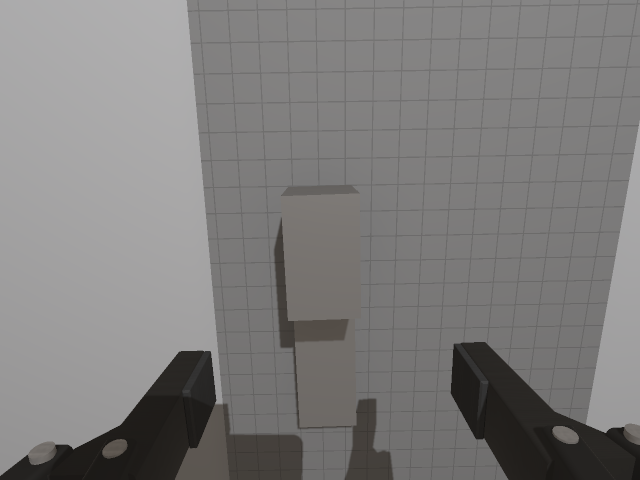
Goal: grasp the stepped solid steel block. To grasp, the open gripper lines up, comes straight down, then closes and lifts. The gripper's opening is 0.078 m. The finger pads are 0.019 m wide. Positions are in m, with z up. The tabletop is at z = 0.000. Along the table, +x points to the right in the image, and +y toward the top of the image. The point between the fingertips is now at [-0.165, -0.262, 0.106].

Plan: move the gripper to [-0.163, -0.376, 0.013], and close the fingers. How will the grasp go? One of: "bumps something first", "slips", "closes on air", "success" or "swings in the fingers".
closes on air

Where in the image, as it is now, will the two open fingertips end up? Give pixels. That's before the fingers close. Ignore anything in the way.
[268, 447] and [389, 443]

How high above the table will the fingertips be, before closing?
0.013 m
